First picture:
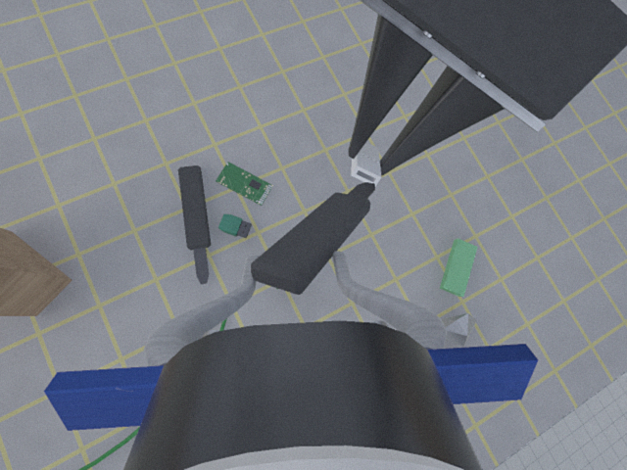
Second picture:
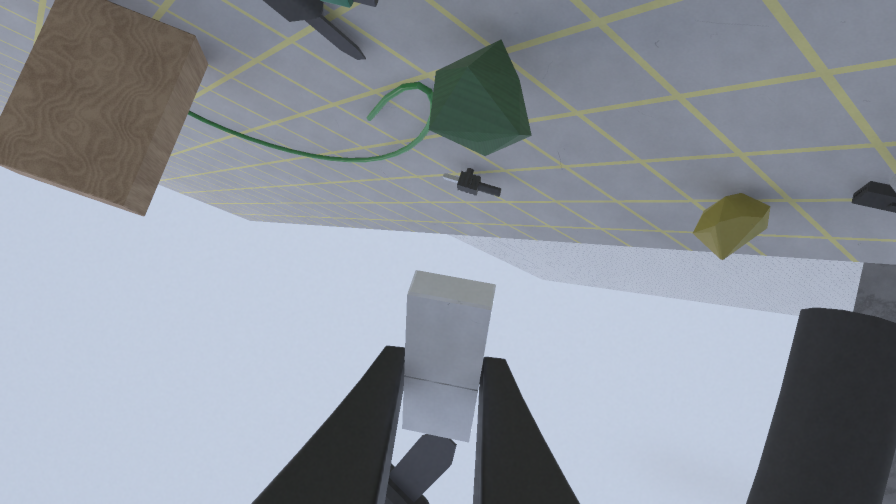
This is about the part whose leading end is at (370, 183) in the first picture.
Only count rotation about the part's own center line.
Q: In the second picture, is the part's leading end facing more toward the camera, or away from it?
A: Toward

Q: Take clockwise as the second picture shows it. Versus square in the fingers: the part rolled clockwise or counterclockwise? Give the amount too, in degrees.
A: Counterclockwise, 4°
